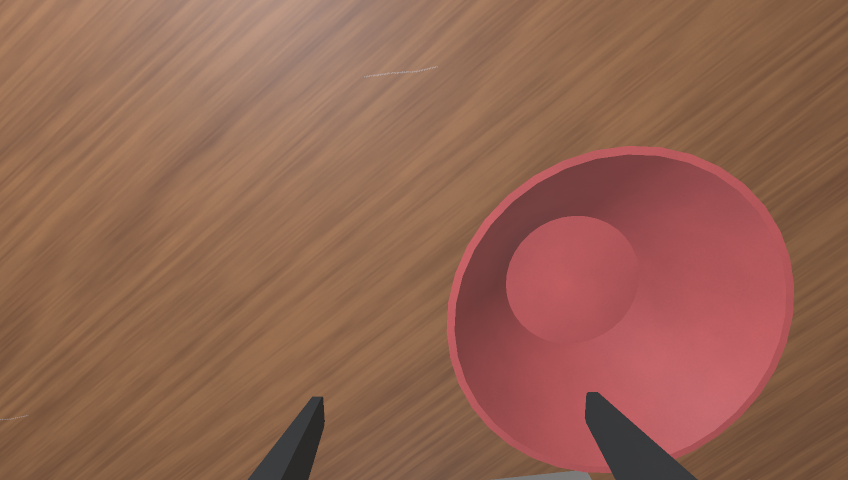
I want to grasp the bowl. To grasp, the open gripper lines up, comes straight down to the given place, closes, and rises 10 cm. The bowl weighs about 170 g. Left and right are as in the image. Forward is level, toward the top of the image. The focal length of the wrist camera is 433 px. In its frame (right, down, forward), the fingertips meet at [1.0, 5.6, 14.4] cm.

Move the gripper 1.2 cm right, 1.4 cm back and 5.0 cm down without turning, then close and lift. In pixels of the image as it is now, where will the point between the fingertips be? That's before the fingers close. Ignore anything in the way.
[471, 371]

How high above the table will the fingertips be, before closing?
6.8 cm

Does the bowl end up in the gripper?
No

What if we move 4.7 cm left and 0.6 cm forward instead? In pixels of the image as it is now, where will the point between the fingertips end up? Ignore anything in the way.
[313, 392]

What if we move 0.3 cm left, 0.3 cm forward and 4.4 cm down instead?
[440, 342]
